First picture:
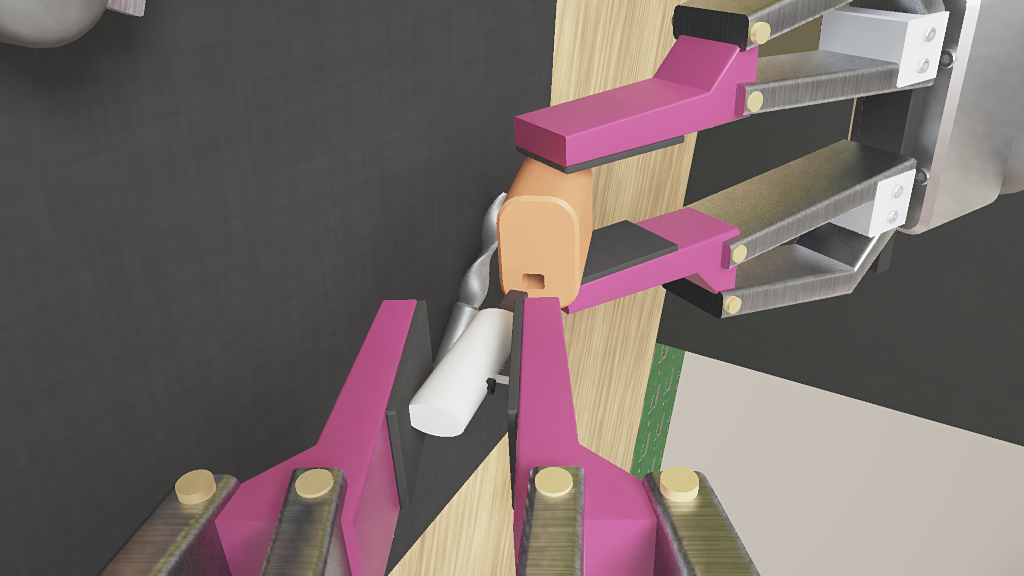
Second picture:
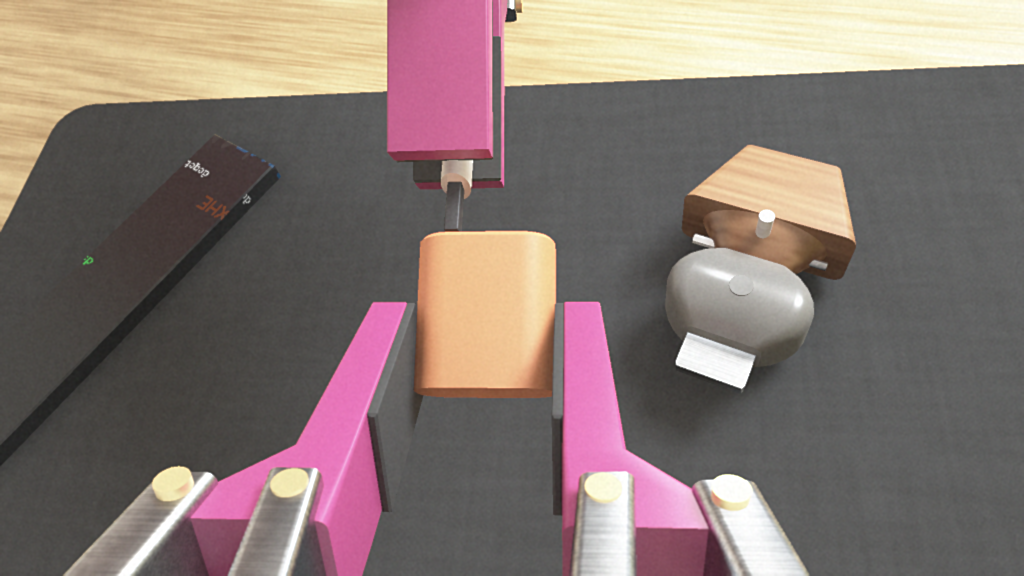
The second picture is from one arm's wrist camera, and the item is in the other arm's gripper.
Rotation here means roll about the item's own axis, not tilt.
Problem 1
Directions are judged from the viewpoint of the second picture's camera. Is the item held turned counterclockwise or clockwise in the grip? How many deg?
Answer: 2° counterclockwise
